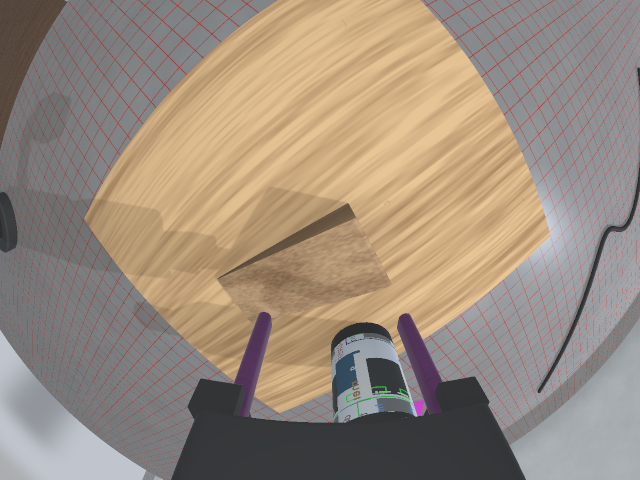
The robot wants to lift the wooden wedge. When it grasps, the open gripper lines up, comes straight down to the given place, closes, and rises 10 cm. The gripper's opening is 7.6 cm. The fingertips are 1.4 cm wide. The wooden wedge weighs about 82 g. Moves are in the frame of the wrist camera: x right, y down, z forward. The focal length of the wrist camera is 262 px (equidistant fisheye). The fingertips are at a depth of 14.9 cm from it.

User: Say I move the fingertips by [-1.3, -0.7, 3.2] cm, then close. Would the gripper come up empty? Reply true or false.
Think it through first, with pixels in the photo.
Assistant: Open fingertips: [261, 297] and [368, 300]
Their height above the table: 2.2 cm
Way in: clear.
The fingers overlap it by 1.1 cm from their tips.
They meet a corner or a slope.
That's too steep for friction to hold.
Answer: true

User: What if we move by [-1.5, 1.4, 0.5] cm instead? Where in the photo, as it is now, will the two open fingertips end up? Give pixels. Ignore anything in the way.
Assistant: [251, 338] and [371, 341]

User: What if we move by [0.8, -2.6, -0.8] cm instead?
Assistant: [282, 280] and [417, 282]

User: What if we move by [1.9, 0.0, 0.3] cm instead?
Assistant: [304, 320] and [424, 318]

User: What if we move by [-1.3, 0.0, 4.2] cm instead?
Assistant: [265, 304] and [365, 306]

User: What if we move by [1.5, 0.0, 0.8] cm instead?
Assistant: [298, 318] and [416, 317]

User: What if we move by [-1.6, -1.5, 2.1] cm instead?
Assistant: [253, 289] and [367, 292]

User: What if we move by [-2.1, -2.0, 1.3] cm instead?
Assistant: [242, 284] and [361, 287]

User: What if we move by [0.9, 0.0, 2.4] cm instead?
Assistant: [291, 311] and [400, 311]
